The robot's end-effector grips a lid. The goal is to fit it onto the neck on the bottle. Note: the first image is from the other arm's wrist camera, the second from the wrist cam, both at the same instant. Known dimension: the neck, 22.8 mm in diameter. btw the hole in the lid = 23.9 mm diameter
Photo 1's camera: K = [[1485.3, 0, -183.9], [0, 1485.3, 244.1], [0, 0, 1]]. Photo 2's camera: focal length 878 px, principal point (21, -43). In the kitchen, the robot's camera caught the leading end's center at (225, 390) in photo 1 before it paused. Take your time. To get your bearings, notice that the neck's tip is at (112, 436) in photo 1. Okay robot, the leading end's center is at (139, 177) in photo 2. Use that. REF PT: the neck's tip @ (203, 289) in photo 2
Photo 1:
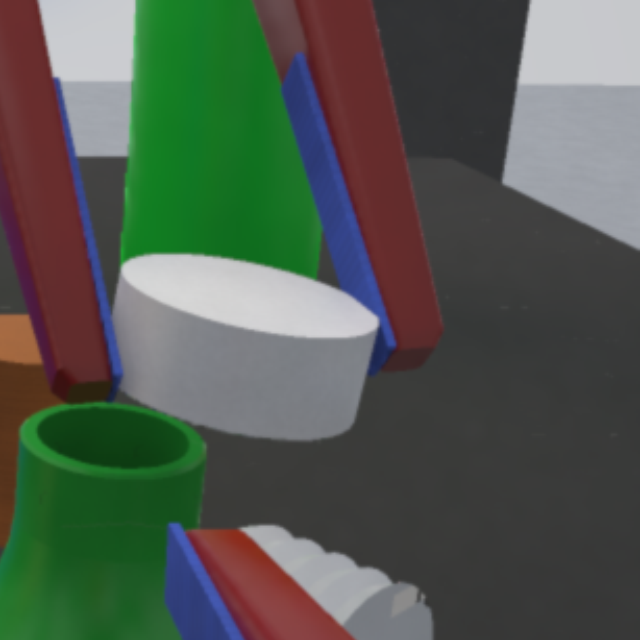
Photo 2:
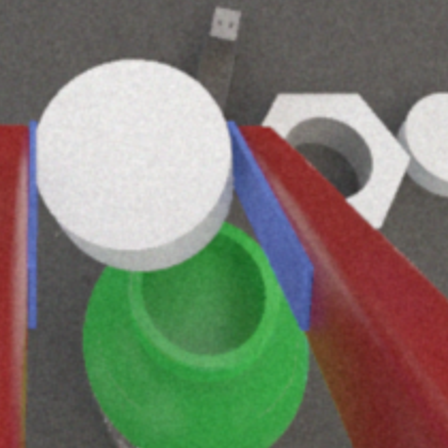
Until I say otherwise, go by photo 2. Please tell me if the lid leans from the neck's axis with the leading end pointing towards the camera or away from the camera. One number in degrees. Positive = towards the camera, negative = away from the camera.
-1

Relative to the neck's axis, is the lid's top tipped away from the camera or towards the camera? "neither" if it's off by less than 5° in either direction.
neither

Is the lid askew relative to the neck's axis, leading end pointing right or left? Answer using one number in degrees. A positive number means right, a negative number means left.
6

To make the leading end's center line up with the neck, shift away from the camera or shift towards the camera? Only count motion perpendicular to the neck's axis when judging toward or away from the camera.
towards

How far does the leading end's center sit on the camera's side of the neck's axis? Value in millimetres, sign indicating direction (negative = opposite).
-12.6

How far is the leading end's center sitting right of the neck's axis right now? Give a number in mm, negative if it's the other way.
-10.4
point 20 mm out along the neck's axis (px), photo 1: (125, 282)
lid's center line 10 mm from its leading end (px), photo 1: (244, 306)
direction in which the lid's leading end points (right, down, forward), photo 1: [-0.13, 0.95, 0.27]
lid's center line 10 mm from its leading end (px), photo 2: (130, 153)
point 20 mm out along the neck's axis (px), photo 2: (210, 254)
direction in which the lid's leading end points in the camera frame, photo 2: [0.24, 0.54, 0.81]
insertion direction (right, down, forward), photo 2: [0.13, 0.55, 0.83]
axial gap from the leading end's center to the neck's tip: 11.8 mm
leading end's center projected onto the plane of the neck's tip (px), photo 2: (140, 201)
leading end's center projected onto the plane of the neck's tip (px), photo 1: (215, 485)

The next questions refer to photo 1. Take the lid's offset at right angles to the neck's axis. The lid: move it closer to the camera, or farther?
Farther

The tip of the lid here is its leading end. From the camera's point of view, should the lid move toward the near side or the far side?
Toward the far side.

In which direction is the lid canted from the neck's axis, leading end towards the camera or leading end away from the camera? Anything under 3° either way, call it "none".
none

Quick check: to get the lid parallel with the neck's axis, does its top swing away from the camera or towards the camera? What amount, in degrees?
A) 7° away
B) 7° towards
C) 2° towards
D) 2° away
C
